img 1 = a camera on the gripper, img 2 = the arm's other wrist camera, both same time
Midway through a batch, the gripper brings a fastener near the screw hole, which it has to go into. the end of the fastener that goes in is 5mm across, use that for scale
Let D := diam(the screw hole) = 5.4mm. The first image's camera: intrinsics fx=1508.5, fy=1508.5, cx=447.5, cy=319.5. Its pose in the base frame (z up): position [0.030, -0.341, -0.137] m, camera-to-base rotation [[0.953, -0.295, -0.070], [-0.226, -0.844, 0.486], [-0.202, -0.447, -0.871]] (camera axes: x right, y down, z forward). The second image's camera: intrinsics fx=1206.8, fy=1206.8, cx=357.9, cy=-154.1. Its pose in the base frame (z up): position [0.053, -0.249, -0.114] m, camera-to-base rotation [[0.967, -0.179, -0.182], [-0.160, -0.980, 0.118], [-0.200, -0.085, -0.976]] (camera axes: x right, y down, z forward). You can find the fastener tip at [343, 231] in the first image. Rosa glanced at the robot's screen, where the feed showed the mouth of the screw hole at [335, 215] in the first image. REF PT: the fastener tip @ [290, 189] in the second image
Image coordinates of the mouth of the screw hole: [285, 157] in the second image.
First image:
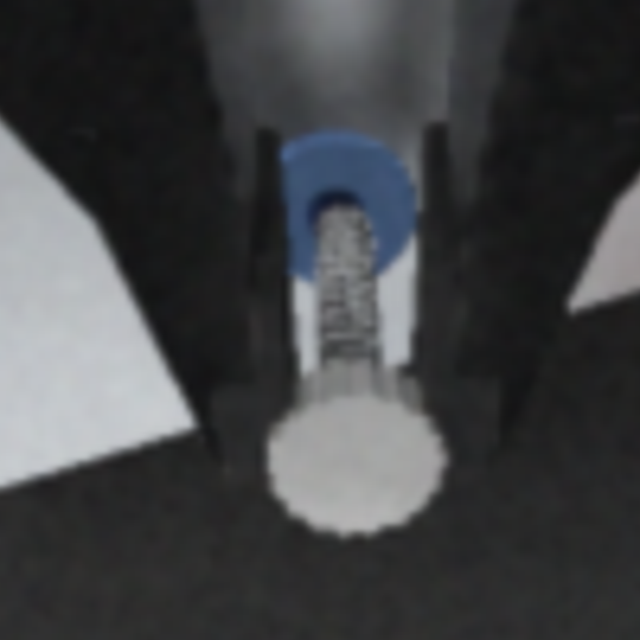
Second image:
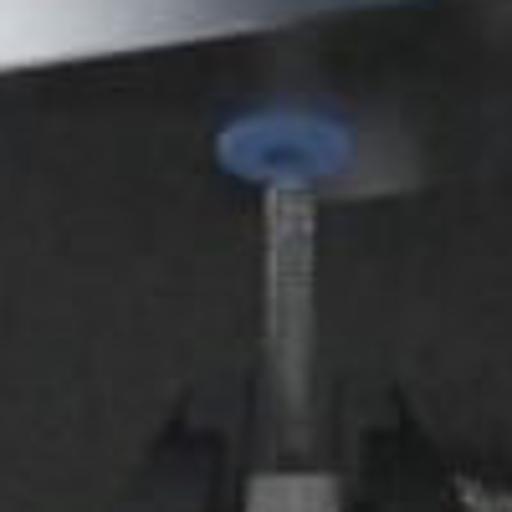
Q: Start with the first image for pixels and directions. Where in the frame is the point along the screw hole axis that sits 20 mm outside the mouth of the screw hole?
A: [339, 319]
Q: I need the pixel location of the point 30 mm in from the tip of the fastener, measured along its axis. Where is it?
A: [355, 438]
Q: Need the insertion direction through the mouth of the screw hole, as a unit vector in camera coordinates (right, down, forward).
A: [-0.08, -0.46, 0.88]
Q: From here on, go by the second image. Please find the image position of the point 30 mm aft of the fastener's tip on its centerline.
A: [289, 496]
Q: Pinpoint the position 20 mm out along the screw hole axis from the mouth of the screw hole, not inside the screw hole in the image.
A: [282, 341]
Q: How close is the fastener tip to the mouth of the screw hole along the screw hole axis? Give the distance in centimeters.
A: 0.38 cm
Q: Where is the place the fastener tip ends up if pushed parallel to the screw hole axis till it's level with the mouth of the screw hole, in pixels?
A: [291, 156]
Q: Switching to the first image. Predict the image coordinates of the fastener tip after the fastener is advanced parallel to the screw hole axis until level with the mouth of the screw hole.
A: [343, 213]
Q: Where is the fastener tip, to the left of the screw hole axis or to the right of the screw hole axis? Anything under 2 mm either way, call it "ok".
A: ok
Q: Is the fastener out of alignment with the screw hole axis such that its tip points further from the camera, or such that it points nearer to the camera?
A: nearer
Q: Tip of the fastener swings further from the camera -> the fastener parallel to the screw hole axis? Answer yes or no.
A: yes
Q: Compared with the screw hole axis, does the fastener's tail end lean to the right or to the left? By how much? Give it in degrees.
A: 0 degrees
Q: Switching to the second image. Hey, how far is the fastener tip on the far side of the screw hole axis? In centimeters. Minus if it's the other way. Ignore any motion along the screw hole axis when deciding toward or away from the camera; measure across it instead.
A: -0.02
